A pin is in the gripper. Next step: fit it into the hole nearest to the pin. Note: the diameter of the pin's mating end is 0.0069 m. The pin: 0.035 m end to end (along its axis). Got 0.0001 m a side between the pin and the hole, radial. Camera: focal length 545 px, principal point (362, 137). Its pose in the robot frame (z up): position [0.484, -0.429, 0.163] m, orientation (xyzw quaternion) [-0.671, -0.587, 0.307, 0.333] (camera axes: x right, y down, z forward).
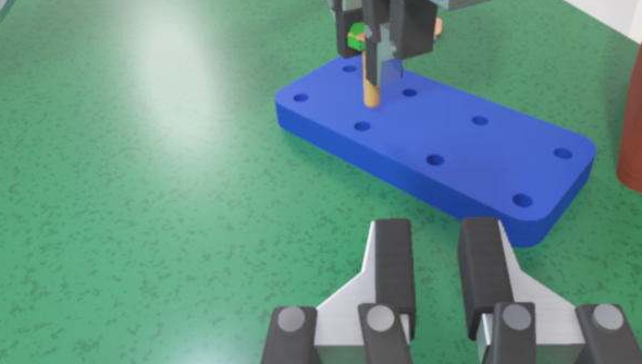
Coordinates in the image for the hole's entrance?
(362, 126)
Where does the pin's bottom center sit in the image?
(372, 106)
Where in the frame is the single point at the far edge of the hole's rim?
(362, 121)
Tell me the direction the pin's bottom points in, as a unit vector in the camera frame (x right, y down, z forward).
[0.02, 0.81, 0.59]
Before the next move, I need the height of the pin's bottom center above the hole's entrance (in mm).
8.8 mm
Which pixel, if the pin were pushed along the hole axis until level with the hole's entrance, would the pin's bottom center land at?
(372, 123)
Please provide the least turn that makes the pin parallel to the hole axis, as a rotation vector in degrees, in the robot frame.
[0, 0, 0]
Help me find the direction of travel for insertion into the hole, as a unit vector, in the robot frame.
[0.00, 0.00, -1.00]
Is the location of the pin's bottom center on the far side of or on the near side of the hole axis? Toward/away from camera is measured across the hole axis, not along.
Far side
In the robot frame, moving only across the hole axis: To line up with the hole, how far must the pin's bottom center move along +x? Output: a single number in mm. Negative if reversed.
1.1
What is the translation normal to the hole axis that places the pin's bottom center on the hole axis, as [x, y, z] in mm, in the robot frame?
[1.1, -4.6, 0.0]
